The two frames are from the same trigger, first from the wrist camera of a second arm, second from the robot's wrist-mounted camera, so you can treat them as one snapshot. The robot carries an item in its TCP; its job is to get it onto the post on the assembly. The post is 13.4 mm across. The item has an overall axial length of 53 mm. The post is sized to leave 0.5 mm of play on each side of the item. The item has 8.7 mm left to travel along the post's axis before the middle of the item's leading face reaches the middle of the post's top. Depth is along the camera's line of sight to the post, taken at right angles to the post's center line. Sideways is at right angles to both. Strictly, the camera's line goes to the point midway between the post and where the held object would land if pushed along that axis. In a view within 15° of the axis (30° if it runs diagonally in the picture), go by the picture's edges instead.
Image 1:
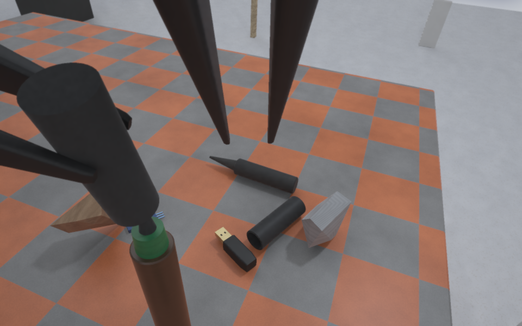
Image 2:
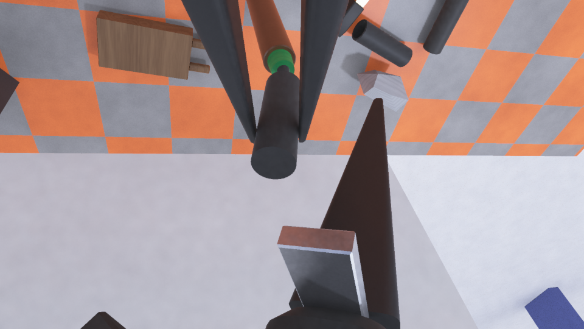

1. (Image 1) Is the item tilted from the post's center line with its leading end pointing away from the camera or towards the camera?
away

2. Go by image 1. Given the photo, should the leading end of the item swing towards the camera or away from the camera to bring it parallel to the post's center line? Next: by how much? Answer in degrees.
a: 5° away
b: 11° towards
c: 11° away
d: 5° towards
b

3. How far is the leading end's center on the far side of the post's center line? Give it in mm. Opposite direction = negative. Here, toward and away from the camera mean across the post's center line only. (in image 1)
-1.4

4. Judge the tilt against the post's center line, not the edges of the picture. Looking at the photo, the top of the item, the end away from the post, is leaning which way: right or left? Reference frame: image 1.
left

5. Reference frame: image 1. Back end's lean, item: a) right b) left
b
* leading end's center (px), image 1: [134, 204]
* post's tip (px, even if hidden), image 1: [144, 216]
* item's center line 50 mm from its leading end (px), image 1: [65, 96]
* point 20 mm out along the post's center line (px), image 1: [133, 176]
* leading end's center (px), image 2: [283, 86]
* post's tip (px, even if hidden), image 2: [285, 78]
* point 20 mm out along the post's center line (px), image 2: [293, 101]
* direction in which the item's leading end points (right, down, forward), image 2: [0.06, -0.70, 0.71]
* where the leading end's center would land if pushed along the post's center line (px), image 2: [280, 77]
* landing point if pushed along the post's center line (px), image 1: [139, 220]

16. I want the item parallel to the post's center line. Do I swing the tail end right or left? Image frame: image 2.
right
